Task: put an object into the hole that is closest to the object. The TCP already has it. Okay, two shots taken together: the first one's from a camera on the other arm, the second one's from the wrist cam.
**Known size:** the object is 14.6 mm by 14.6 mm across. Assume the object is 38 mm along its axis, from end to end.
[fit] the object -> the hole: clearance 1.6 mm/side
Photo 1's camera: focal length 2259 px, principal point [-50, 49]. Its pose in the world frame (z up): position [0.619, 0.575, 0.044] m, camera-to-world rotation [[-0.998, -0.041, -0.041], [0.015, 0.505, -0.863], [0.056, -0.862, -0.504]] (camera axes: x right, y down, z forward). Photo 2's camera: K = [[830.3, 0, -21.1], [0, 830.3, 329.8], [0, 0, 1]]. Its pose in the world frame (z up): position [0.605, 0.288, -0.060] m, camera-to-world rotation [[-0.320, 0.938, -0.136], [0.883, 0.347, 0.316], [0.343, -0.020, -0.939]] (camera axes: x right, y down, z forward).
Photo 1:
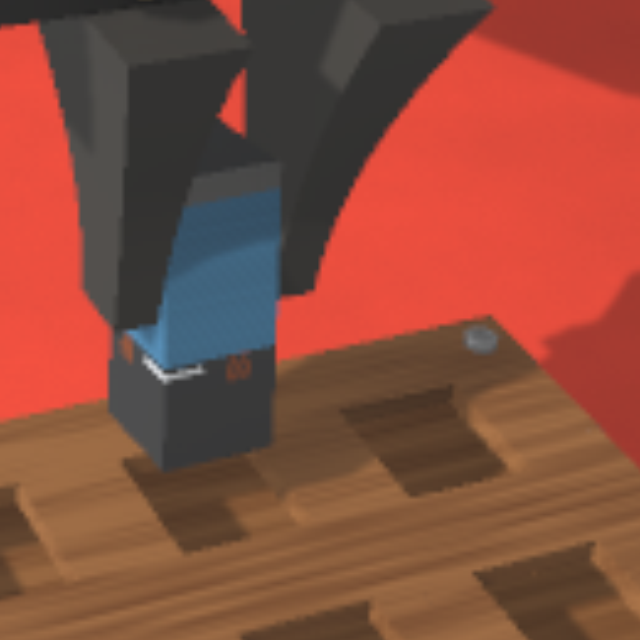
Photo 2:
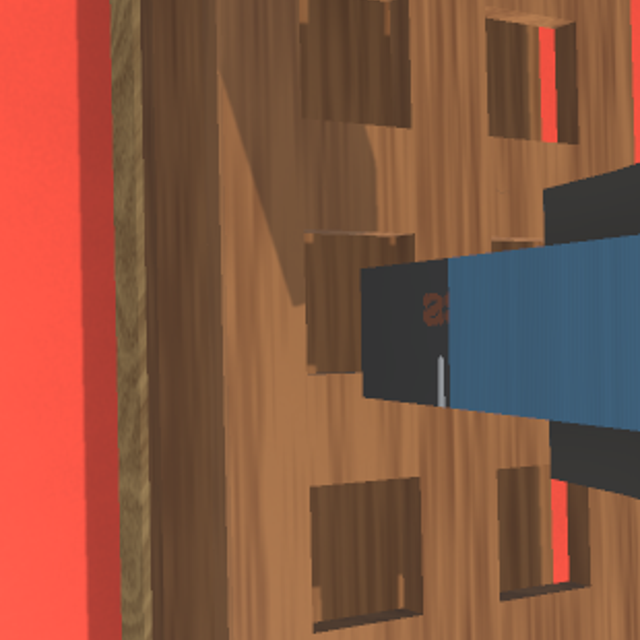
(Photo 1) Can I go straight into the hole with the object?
No. Swing the object's tail end 6° right and 8° to the near side, pivoting on its tip. Move the object 4.1 mm right. Then slide it straight in.
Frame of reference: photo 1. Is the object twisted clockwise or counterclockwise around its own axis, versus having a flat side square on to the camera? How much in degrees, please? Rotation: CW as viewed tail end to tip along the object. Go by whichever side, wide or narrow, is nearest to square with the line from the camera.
Counterclockwise, 28°
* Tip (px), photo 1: [189, 432]
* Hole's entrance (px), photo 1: [215, 490]
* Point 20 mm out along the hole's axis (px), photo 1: [234, 362]
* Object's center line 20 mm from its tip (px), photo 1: [192, 285]
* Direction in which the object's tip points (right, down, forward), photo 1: [0.02, 0.93, 0.36]
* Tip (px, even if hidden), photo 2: [416, 332]
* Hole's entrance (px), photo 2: [362, 302]
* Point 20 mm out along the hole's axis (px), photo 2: [512, 292]
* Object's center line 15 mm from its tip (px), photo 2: [522, 332]
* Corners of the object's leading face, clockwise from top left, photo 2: [361, 273], [467, 273], [469, 390], [363, 393]
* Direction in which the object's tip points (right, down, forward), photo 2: [-0.17, 0.00, 0.98]
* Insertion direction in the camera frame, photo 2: [-0.34, 0.02, 0.94]
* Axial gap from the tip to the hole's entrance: 9.2 mm
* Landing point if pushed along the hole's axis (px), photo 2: [354, 333]
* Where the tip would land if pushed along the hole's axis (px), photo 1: [181, 490]
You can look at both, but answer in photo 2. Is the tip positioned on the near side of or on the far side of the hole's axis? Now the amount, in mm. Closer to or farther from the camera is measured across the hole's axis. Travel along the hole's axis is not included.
Near side, 1.5 mm
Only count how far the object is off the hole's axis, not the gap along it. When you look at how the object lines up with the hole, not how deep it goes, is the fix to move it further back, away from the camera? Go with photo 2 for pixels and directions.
Yes
